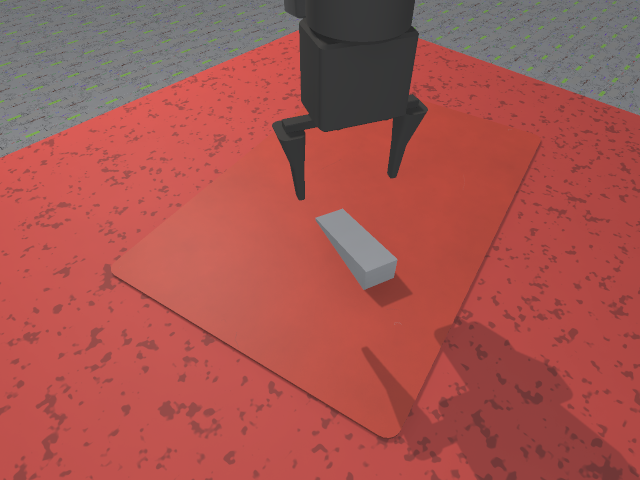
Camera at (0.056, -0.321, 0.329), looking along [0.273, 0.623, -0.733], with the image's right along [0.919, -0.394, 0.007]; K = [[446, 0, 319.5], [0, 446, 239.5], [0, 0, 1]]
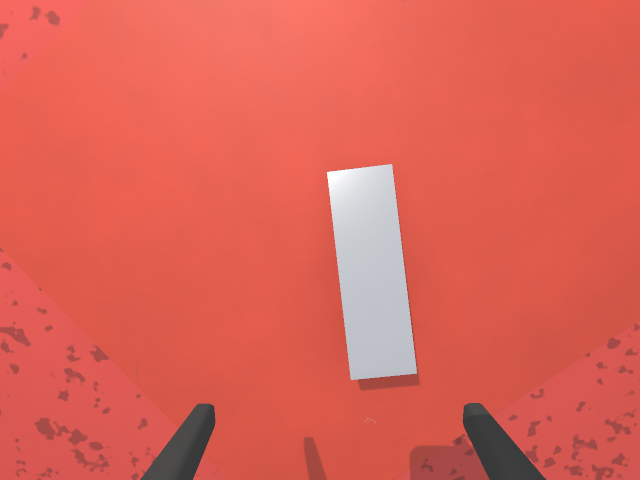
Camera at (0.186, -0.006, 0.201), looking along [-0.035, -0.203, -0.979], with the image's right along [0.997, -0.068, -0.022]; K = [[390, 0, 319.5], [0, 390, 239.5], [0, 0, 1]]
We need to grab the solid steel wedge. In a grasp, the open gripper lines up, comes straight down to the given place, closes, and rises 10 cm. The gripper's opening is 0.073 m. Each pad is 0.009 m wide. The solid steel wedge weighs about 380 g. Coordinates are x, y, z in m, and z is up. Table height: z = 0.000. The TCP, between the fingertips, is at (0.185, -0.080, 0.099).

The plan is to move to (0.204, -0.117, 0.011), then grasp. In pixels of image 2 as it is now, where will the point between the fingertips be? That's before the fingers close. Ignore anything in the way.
(373, 368)

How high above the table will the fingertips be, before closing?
0.011 m

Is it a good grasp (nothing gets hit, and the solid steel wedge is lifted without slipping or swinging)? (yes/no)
no

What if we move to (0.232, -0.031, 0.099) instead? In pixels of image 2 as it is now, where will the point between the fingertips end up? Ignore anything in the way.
(505, 243)

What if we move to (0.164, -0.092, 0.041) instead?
(291, 358)
